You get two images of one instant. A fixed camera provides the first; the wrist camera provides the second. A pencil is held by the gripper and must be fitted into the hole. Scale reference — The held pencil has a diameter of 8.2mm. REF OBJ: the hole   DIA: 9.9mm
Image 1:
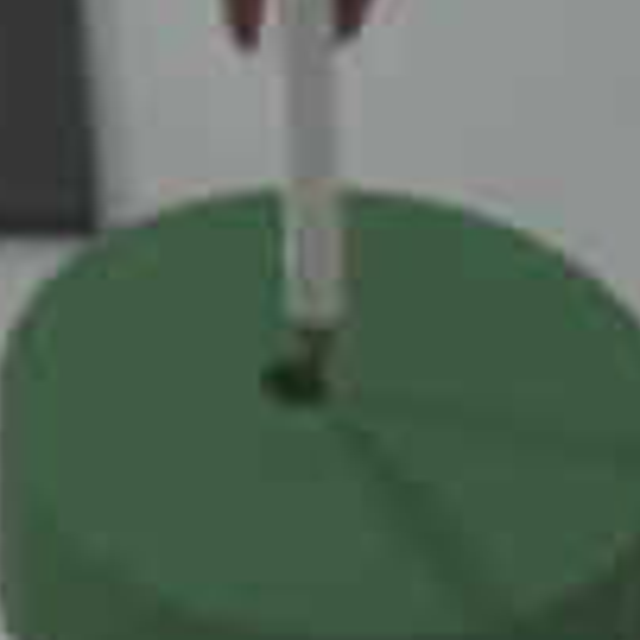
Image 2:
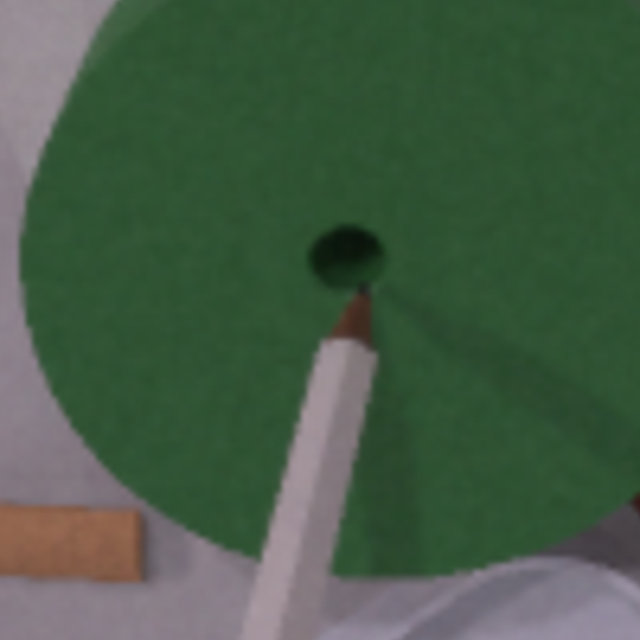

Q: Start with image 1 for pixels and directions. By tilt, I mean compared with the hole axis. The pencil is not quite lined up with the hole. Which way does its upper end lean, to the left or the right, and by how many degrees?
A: To the left, 4.4°

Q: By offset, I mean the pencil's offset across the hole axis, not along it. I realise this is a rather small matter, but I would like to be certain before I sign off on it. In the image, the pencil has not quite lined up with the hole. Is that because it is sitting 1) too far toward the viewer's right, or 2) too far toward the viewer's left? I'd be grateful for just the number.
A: 1

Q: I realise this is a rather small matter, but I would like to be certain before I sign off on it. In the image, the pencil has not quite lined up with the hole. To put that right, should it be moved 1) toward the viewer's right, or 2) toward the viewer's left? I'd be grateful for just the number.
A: 2

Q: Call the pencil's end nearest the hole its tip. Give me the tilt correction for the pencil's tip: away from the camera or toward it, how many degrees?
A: Toward the camera, 10.6°

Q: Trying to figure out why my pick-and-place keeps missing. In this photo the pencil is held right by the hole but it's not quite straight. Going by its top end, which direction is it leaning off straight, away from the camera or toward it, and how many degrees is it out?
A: Toward the camera, 10.6°
